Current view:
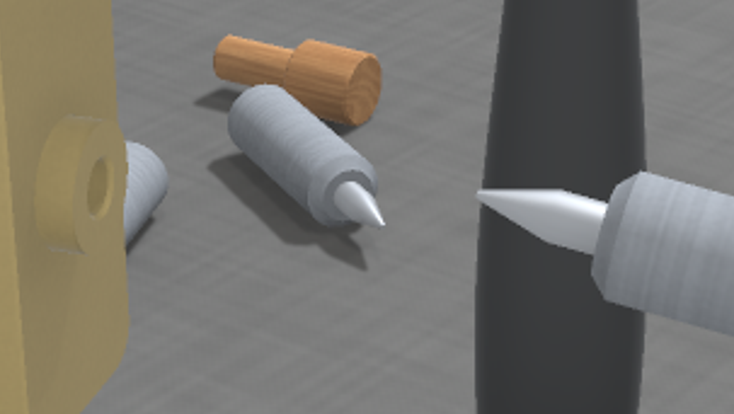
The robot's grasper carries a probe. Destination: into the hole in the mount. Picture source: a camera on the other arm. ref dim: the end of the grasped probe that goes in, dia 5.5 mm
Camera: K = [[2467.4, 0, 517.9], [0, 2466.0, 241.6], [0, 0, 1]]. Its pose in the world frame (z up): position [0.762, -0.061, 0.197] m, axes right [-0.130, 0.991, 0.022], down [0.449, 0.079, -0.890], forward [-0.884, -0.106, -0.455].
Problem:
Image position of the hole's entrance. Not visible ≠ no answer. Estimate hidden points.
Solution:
x=101, y=188
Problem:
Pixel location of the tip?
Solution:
x=477, y=194
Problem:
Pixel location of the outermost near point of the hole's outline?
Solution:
x=90, y=186
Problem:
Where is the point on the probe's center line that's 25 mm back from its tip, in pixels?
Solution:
x=710, y=260
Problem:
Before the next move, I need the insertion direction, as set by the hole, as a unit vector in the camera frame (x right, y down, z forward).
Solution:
[-0.97, -0.13, 0.22]
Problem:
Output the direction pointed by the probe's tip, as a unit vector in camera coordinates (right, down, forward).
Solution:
[-0.95, -0.27, 0.14]
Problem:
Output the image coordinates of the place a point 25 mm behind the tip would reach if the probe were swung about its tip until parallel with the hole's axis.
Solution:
x=715, y=226
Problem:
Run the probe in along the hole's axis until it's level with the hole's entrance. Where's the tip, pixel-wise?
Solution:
x=74, y=140
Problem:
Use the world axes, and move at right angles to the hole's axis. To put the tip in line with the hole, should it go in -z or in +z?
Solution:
-z
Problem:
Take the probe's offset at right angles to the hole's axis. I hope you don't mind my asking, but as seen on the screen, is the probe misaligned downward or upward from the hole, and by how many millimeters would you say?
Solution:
Upward, 5 mm
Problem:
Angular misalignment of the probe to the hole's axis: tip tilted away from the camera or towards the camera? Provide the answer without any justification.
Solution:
Towards
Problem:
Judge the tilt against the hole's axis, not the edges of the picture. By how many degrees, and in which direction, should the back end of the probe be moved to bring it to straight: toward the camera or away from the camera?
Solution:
4.5°, toward the camera
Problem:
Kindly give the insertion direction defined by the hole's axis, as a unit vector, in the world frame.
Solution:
[-0.13, -0.99, 0.00]
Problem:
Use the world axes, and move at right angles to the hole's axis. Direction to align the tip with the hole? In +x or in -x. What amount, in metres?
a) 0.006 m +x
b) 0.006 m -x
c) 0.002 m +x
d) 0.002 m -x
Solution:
b
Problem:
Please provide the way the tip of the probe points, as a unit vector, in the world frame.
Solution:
[-0.12, -0.98, 0.16]
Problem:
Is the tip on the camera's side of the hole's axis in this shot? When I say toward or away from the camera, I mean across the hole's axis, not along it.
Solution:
Yes
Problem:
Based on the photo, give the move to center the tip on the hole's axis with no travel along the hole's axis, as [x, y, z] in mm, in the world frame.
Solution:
[-5.9, 0.7, -8.4]
